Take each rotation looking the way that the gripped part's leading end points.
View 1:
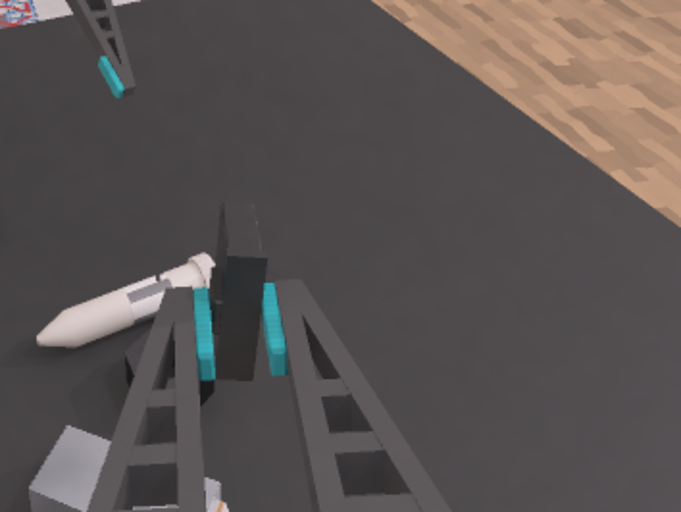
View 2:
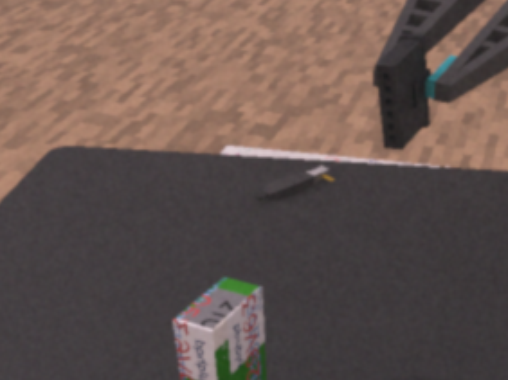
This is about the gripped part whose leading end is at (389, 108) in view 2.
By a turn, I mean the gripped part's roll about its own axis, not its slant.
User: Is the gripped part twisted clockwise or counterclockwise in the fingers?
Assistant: clockwise
